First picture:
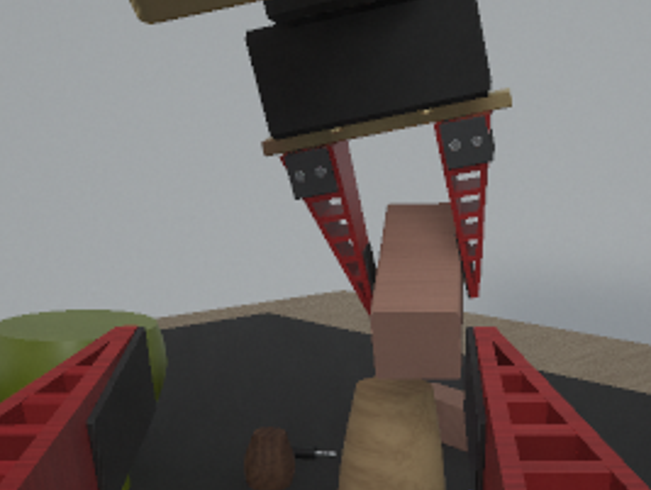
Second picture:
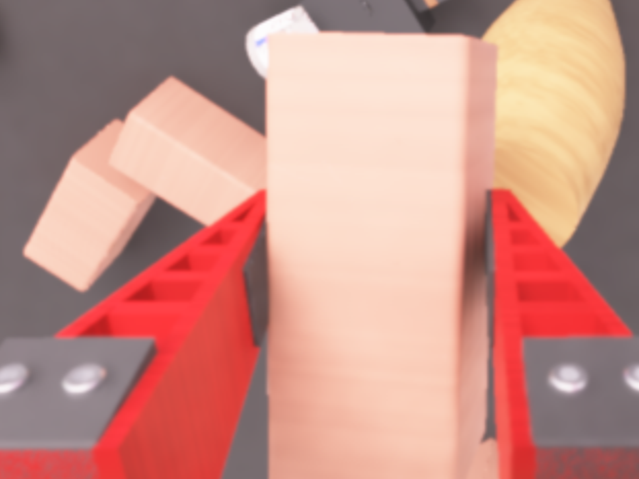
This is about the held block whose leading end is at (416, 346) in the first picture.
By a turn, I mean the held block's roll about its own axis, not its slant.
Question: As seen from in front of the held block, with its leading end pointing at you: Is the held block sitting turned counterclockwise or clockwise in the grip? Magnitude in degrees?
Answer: 10° clockwise

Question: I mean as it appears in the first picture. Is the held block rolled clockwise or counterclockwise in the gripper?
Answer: clockwise

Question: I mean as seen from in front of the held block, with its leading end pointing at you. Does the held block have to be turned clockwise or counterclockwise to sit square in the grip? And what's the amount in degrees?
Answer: 10° counterclockwise
